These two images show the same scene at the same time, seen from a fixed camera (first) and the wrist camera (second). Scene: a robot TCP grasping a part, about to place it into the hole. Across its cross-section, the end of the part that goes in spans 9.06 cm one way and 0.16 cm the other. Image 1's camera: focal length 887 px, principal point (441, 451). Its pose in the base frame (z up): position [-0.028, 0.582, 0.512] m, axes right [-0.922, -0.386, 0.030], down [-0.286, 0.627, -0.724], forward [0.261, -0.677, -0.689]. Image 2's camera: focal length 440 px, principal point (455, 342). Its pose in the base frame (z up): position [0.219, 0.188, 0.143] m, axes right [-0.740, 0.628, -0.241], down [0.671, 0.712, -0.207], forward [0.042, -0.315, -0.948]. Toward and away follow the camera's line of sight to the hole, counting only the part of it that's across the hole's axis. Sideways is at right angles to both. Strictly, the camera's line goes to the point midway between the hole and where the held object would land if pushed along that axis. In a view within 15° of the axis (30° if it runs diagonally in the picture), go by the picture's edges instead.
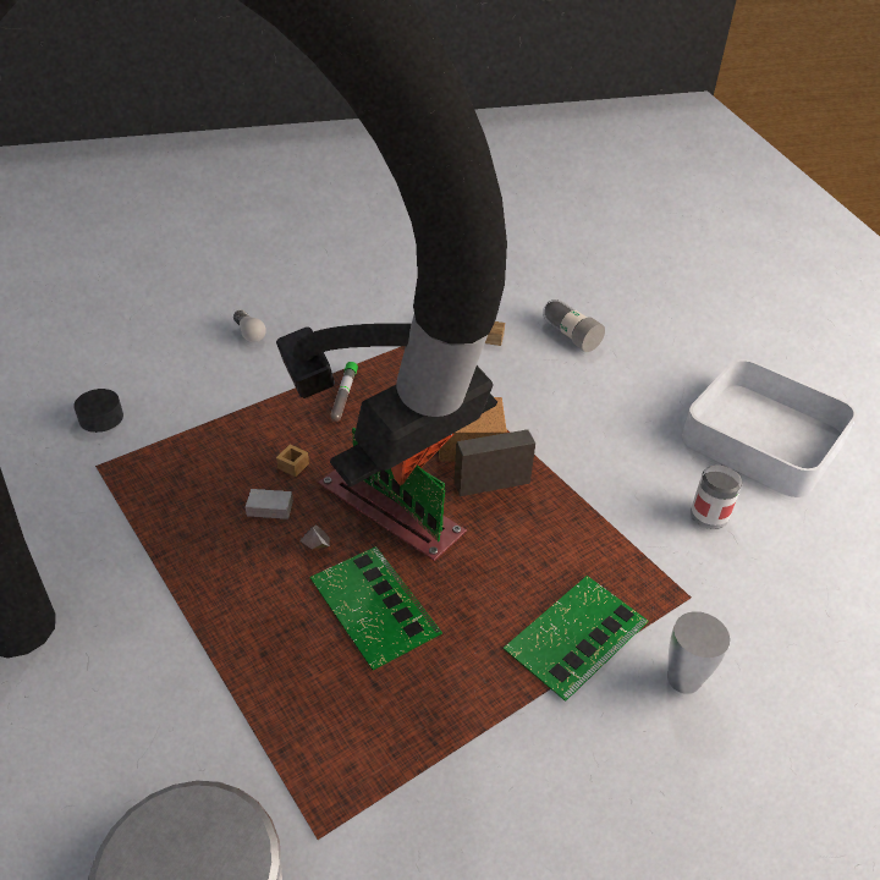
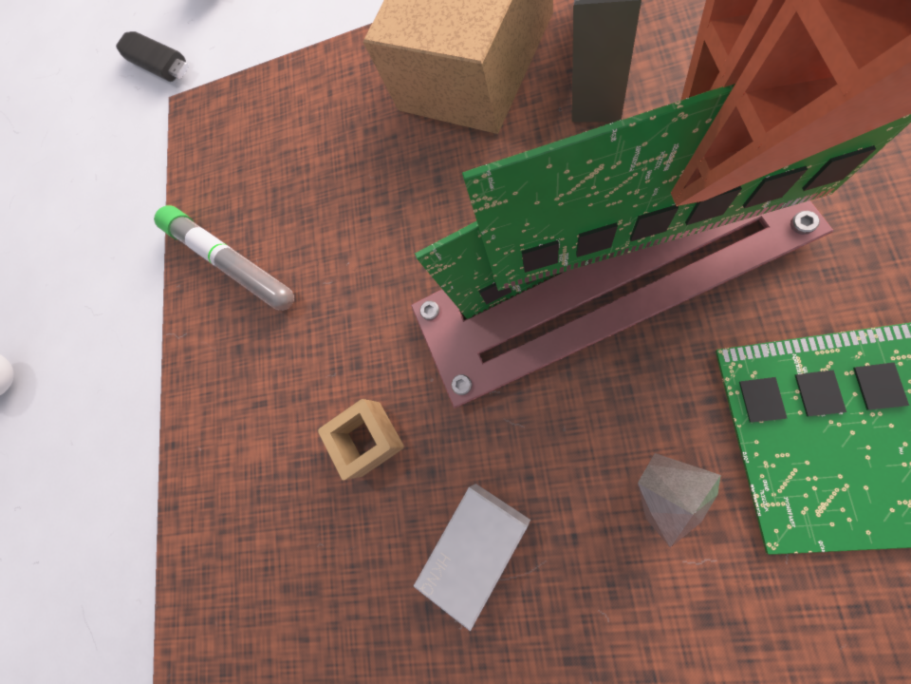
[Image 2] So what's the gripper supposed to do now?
Swing the part's top 2.4° to the near side, pivoting on its lower end. Turn it 10.1° counterclockwise, as seen from its top. Move the part 4.9 mm left and 12.7 mm to the near side. Then push it straight in.
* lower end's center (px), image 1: (400, 504)
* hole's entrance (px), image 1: (383, 511)
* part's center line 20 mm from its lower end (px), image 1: (401, 486)
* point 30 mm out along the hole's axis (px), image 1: (383, 484)
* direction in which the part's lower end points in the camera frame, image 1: [-0.07, 0.71, 0.71]
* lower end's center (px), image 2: (655, 242)
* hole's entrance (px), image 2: (616, 293)
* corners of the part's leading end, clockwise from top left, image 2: (504, 283), (819, 192), (822, 197), (505, 288)
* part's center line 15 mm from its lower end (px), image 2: (669, 215)
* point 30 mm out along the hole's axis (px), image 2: (629, 254)
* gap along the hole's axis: 13.1 mm
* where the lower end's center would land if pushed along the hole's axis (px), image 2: (647, 260)
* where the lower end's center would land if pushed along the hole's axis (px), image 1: (400, 516)
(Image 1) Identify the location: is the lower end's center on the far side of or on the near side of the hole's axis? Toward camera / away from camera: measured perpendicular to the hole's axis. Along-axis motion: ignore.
near side
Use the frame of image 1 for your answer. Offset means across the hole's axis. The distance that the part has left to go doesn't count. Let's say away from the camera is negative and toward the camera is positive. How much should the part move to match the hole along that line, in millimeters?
-5.0 mm
